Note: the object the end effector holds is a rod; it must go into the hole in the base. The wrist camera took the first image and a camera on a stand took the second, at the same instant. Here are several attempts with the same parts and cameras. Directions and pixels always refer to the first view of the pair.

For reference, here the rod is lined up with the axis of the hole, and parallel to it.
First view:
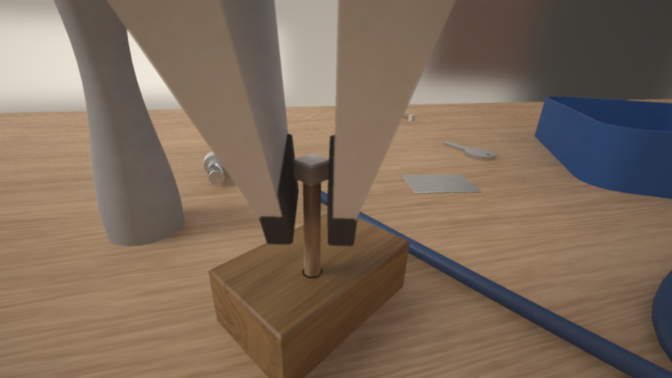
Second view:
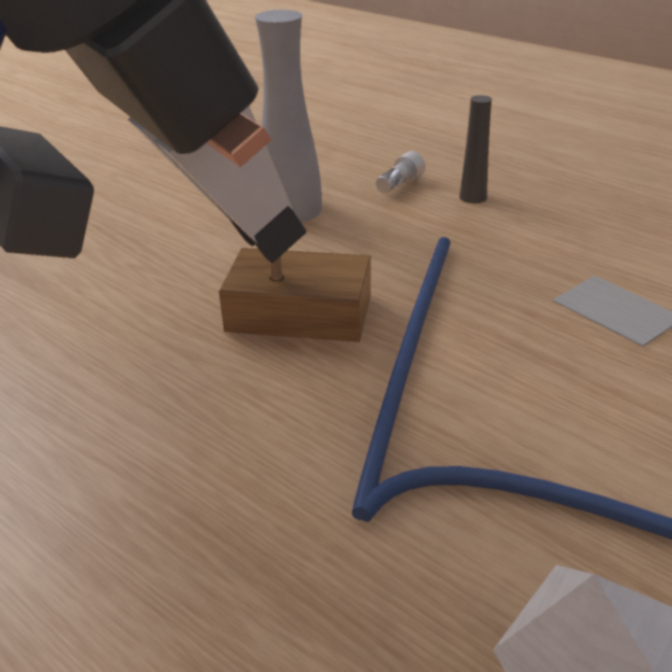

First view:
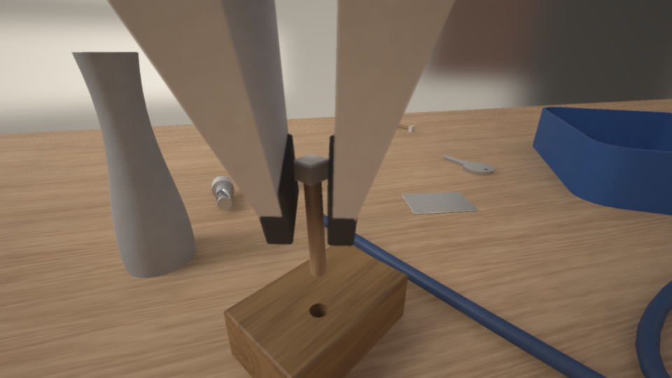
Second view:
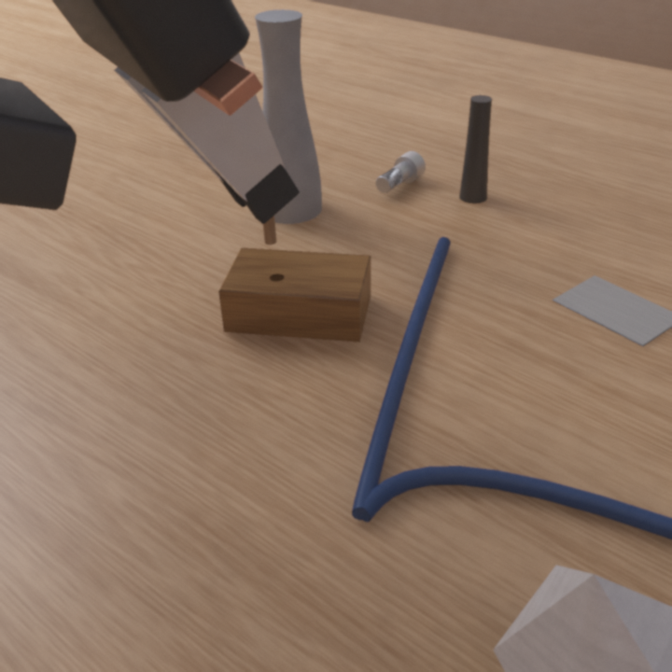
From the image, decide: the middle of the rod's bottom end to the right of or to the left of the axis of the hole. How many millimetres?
0 mm
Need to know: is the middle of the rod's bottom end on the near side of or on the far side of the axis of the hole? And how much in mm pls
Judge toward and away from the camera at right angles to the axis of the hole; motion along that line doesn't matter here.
2 mm to the near side
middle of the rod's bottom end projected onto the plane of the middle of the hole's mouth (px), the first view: (319, 314)
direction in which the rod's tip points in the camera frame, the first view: [0.03, 0.91, 0.41]

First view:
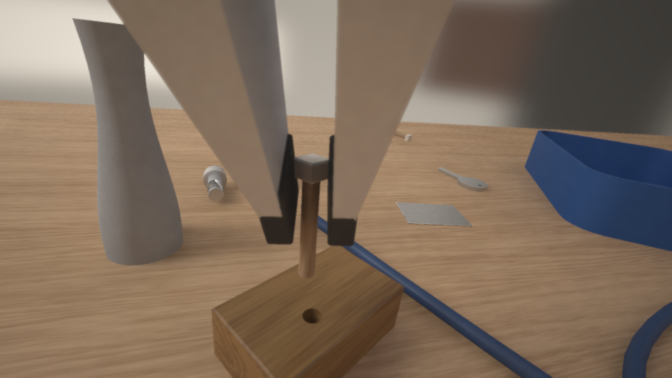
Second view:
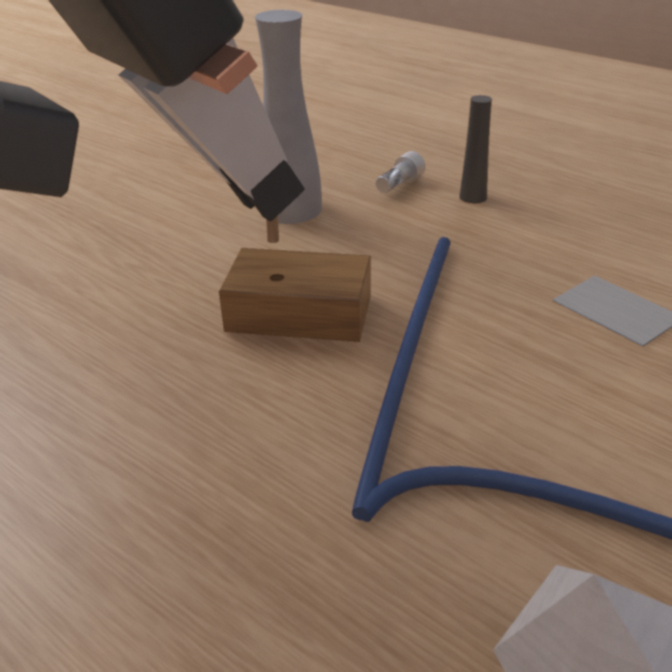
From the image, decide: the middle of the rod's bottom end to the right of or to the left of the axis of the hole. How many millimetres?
3 mm left
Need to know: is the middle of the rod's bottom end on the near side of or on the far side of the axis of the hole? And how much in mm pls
1 mm to the far side
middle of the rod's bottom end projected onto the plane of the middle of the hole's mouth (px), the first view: (303, 312)
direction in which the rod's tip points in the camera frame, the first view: [-0.08, 0.93, 0.36]

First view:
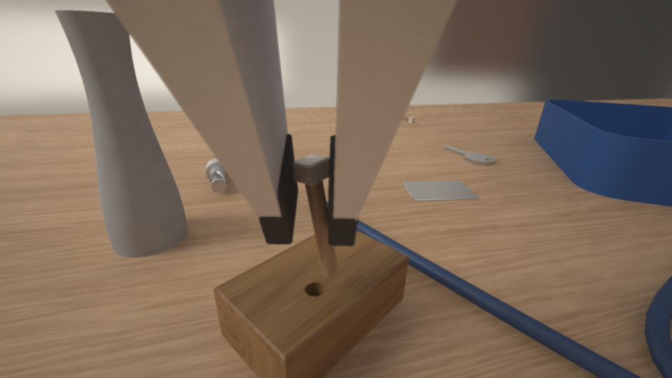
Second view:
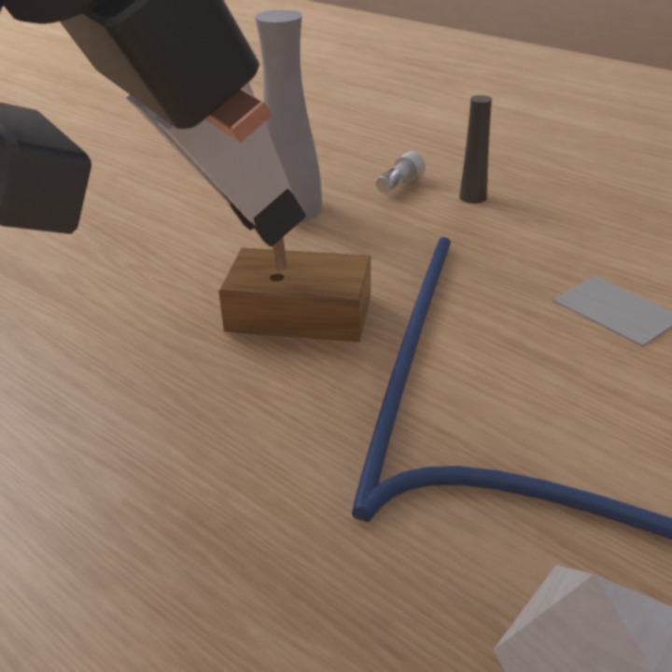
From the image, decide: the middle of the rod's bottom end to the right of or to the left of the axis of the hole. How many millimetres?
5 mm right
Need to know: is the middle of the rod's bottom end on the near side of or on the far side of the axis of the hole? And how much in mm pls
0 mm
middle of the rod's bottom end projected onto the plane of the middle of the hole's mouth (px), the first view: (330, 289)
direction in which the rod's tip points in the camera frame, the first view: [0.14, 0.91, 0.39]

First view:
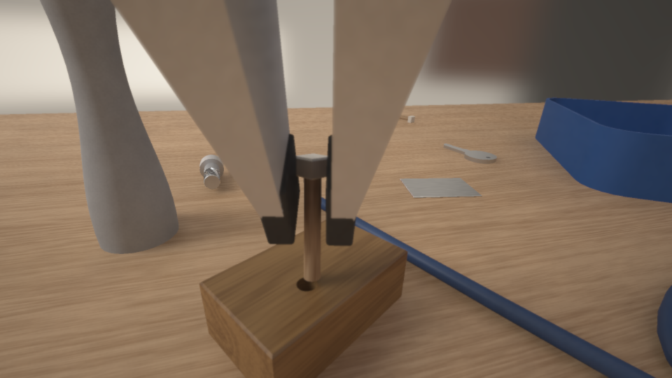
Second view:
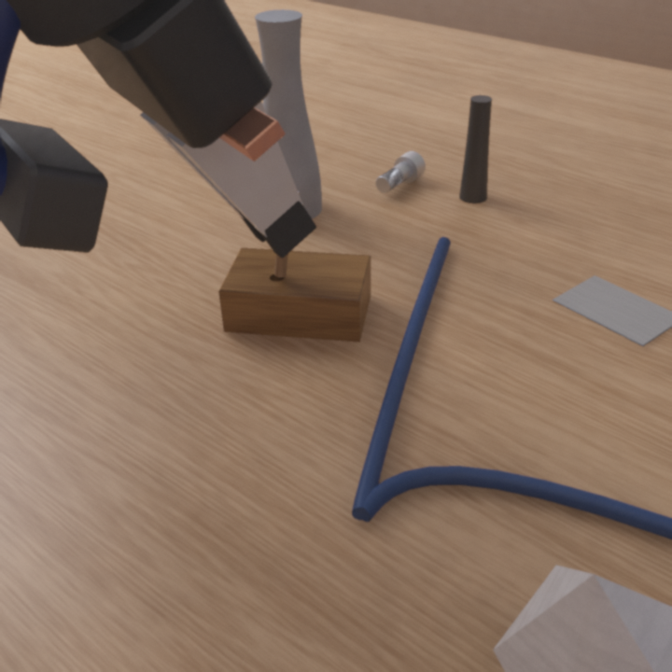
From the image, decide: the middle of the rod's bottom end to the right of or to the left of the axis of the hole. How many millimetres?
2 mm right
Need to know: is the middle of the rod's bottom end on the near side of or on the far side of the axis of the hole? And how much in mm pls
1 mm to the far side
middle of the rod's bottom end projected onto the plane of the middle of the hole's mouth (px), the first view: (312, 281)
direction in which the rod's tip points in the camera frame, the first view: [-0.02, 0.97, 0.25]
